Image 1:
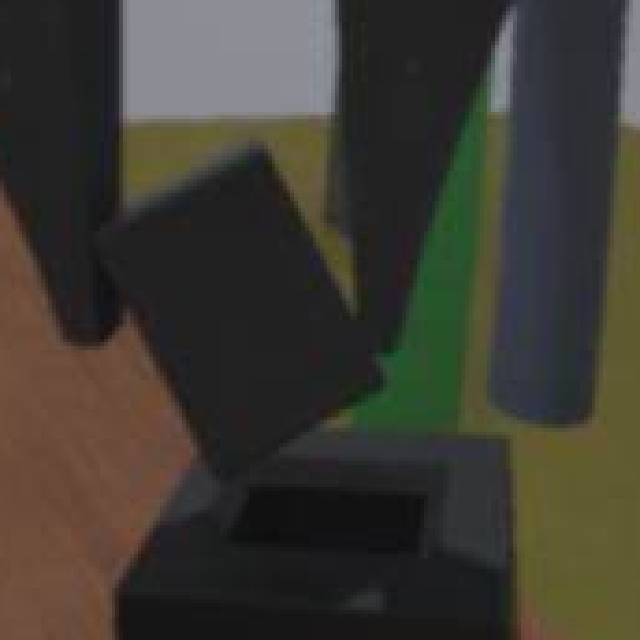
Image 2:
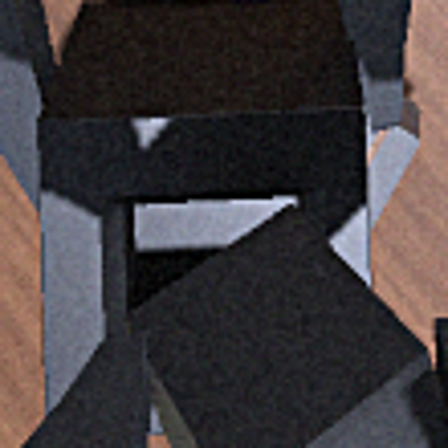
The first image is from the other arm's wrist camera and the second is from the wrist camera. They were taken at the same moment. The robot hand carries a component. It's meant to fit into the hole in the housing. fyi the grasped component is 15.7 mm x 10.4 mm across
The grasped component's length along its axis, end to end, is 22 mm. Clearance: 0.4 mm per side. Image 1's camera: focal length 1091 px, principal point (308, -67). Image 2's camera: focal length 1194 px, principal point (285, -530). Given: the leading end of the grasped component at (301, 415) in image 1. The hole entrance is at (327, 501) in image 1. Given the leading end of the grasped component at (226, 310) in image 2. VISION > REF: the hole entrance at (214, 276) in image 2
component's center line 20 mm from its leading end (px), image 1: (191, 203)
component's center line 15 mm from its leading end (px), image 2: (311, 428)
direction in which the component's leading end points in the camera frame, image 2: [-0.45, 0.07, 0.89]
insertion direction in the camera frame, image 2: [-0.02, 0.04, 1.00]
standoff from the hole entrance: 9 mm
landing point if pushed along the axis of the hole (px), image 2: (229, 247)
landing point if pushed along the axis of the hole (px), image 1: (305, 515)
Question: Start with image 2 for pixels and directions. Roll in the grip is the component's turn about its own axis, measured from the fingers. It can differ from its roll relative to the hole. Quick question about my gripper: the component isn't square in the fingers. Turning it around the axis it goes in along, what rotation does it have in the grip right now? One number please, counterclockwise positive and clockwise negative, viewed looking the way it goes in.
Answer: 17°
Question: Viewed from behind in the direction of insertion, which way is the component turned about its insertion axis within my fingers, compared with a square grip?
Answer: Anticlockwise
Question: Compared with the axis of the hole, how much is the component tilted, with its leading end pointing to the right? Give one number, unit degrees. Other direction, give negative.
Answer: -25
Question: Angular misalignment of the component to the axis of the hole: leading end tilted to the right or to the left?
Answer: left
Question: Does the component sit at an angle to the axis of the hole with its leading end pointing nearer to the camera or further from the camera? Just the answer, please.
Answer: further
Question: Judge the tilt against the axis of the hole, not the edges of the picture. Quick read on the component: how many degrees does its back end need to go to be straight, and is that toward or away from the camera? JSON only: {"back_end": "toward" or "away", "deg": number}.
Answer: {"back_end": "away", "deg": 3}
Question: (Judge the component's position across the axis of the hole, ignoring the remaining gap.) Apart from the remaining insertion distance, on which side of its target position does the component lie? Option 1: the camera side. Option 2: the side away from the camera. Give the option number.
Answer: 1
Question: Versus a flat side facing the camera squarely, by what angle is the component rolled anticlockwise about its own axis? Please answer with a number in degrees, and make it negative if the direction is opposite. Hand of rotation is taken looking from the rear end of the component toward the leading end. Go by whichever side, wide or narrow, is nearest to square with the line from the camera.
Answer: -15
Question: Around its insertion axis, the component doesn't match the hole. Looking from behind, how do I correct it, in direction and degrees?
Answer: Clockwise by 17°
